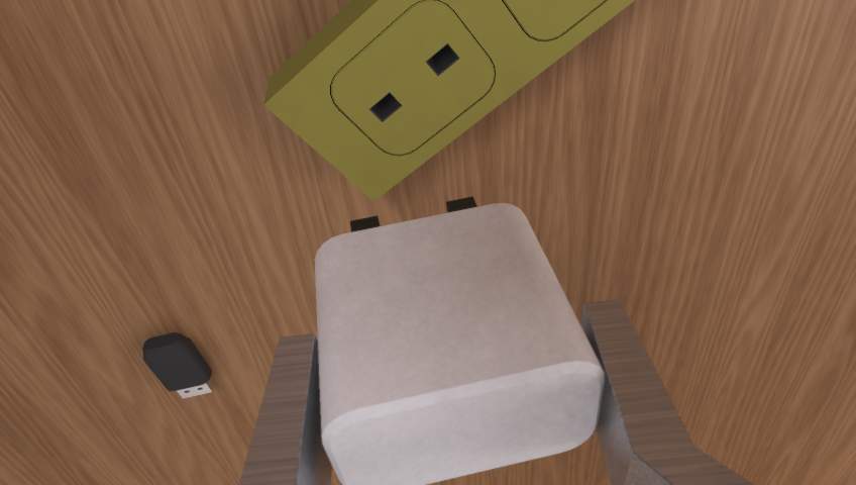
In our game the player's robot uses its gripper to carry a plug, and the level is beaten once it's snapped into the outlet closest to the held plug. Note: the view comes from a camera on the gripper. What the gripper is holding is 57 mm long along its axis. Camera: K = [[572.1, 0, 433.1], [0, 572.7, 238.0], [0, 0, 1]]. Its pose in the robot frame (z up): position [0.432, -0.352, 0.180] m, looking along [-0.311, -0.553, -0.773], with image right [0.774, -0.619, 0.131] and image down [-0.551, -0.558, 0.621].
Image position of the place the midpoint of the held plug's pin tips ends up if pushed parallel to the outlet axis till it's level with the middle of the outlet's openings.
(394,107)
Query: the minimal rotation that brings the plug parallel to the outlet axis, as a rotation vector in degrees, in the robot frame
[-3, -2, 0]
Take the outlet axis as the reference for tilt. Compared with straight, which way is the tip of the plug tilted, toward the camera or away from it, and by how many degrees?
Toward the camera, 1.7°
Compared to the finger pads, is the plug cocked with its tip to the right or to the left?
left
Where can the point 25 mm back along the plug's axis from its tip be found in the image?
(432,291)
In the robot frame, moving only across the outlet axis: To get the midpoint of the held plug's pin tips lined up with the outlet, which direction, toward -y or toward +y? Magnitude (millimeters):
1.8 mm +y
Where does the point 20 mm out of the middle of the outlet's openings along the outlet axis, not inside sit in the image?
(421,115)
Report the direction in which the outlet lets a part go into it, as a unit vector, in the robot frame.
[0.00, 0.00, -1.00]
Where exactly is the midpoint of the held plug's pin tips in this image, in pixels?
(412,214)
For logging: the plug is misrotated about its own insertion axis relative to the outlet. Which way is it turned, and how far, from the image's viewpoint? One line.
clockwise 32.2 degrees
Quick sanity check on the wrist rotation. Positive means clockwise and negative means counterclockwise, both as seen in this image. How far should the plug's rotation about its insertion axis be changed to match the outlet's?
-32.2°
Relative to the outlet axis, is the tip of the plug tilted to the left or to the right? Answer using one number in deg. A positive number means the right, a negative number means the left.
-2.8
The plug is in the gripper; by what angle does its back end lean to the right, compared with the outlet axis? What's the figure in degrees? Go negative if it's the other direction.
2.8
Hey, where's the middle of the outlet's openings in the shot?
(413,84)
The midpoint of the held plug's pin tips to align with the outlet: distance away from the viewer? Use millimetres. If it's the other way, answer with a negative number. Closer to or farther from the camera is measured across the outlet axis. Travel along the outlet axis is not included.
-6.1
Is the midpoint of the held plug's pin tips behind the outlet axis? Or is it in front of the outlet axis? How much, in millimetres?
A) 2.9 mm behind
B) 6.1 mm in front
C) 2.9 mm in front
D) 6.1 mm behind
D
